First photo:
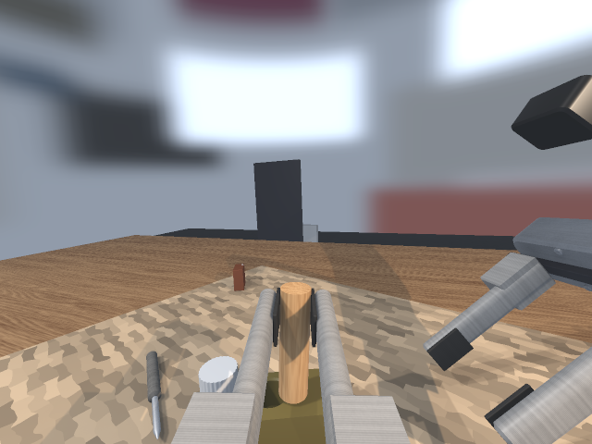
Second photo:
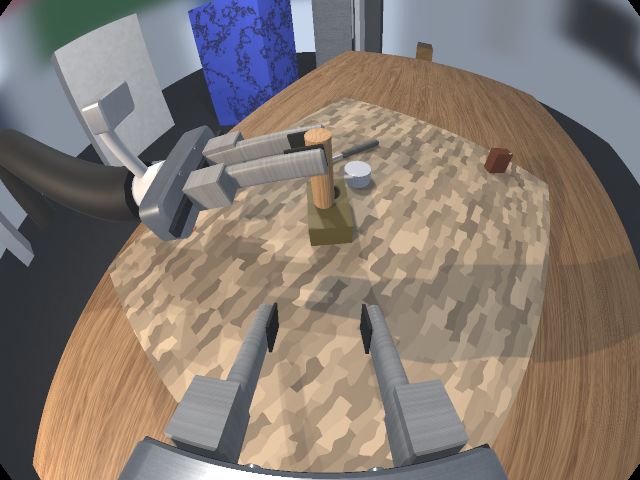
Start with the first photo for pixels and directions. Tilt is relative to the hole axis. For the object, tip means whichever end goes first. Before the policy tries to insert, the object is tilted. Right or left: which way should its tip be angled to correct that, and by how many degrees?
Right, 3 degrees

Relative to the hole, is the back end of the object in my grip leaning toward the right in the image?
Yes

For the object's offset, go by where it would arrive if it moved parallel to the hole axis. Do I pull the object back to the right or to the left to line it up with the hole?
left

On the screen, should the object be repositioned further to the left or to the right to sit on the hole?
It should be repositioned further to the left.

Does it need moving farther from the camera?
Yes.

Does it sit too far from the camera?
No.

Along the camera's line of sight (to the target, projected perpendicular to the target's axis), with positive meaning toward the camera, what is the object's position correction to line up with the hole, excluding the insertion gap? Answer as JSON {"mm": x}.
{"mm": -5.1}
